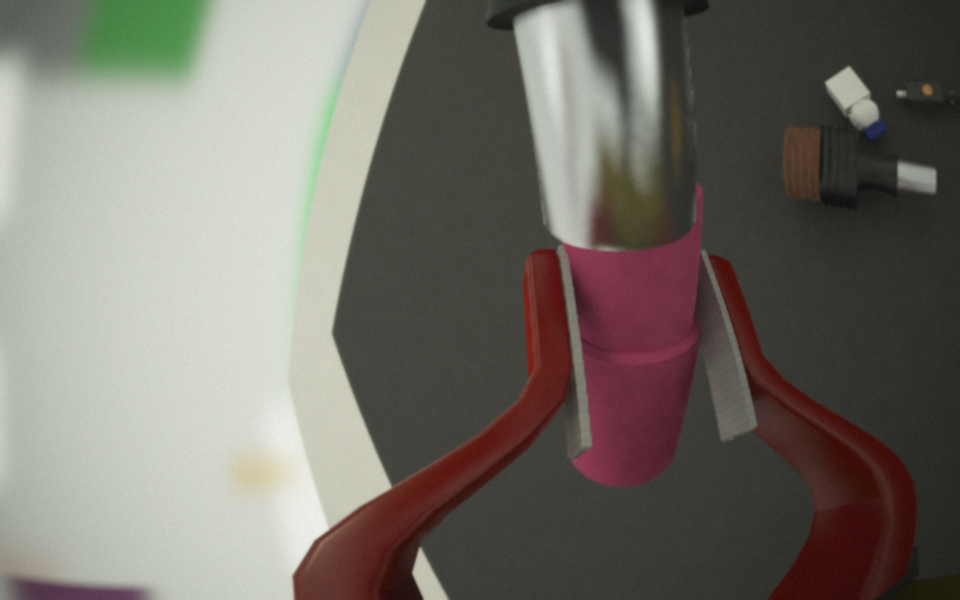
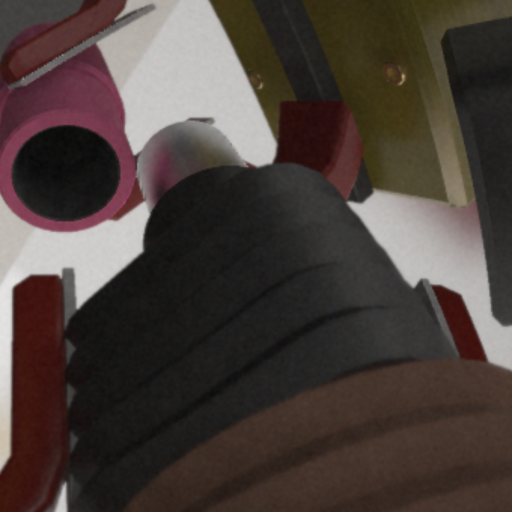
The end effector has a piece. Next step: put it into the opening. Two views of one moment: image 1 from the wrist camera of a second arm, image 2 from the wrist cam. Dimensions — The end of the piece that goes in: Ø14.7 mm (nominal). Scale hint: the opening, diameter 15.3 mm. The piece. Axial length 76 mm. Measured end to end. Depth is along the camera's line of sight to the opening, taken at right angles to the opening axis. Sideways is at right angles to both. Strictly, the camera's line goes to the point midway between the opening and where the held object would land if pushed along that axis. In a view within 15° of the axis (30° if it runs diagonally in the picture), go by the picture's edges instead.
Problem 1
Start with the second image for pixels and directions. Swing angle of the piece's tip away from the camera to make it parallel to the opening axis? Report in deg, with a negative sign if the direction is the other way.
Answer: -0.1
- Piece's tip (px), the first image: (619, 221)
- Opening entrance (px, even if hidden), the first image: (629, 184)
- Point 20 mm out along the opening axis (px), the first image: (614, 37)
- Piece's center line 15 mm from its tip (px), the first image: (605, 62)
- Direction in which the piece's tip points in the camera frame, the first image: [0.18, 0.85, 0.49]
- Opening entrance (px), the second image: (66, 175)
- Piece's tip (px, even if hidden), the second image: (186, 165)
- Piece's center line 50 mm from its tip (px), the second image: (309, 446)
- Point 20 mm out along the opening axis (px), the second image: (75, 251)
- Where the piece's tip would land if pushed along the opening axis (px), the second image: (184, 162)
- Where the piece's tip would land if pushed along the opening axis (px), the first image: (620, 231)
